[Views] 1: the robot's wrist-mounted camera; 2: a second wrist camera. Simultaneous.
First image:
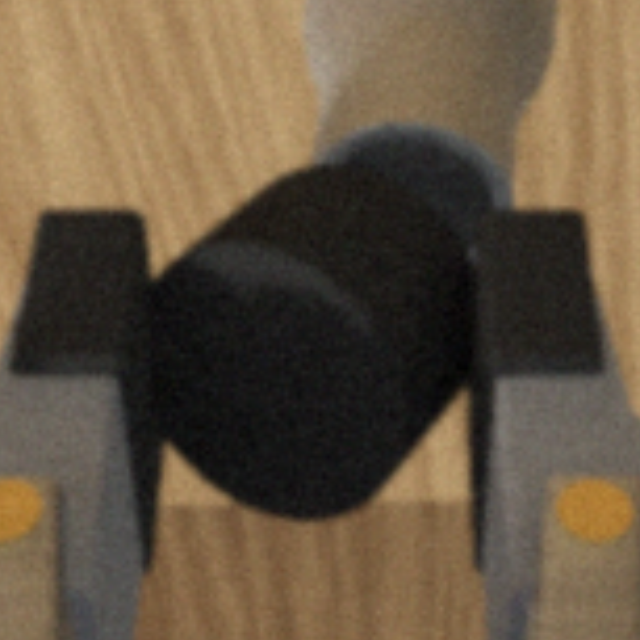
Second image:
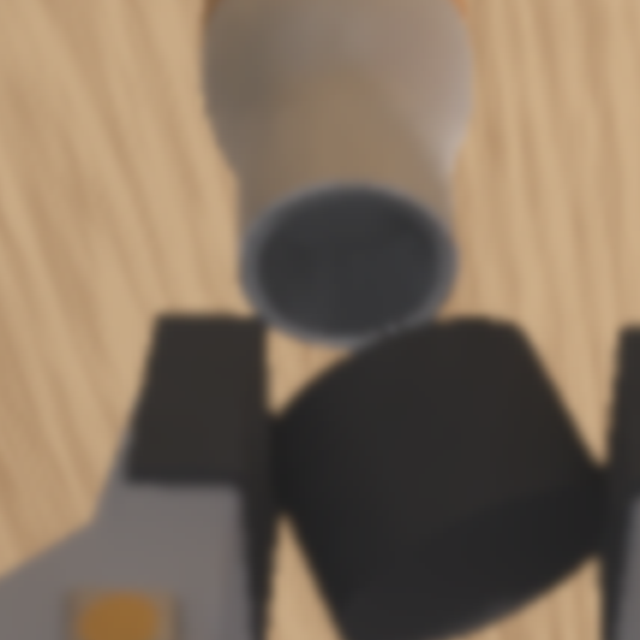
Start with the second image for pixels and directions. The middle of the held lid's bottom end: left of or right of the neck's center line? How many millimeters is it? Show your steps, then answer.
Leading end at [397, 404], neck at [348, 271]
Gap along the axis ≈ 13.0 mm
Pushed straight on, it lands at [388, 289]
Its miss has a component of 38.5 px right
Scale that way ≈ 12.76 px/mm
Offset = 38.5 / 12.76 = 3.0 mm
Answer: right, 3.0 mm
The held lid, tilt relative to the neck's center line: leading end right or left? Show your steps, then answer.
Leading end at [397, 404]
10 mm back along its center line: [452, 515]
If it were straight, that would be at [404, 503]
The difference has a component of 47.8 px right
At about 14.13 px/mm, that's 47.8 / 14.13 = 3.4 mm
Its tail end leans asin(3.4 / 10) = 20° that way, so its leading end points left
Answer: left
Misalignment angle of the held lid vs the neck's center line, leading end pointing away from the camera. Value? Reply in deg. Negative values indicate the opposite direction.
-17
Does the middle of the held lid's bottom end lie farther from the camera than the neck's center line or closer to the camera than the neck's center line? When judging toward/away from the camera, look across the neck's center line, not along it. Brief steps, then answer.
The second image: leading end at [397, 404], neck at [348, 271]
The first image: leading end at [357, 295], neck at [409, 205]
Let g be the gap along the axis, d the offset away from the second image's camera, and s the offset to the right in the second image
s ≈ 3.0 mm
In the second image it looks 10.1 mm out along the axis: 0.65 g + 0.76 d - 0.01 s = 10.1
In the first image it looks 7.3 mm out along the axis: 0.67 g - 0.74 d + 0.08 s = 7.3
Solving: g = 13.0 mm, d = 2.2 mm
Answer: farther
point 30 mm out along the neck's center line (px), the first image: [377, 486]
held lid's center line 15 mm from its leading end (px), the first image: [265, 385]
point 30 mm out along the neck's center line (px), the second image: [364, 562]
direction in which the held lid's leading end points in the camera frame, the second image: [-0.42, -0.79, 0.45]
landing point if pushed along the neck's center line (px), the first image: [372, 185]
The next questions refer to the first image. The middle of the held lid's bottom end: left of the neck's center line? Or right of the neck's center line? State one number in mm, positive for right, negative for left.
-3.3
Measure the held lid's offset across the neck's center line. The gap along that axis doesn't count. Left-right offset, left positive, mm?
3.3 mm
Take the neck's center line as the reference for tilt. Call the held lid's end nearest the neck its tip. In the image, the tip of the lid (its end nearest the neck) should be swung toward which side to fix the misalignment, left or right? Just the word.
left
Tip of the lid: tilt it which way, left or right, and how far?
22° to the left
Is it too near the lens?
Yes
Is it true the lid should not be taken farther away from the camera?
No
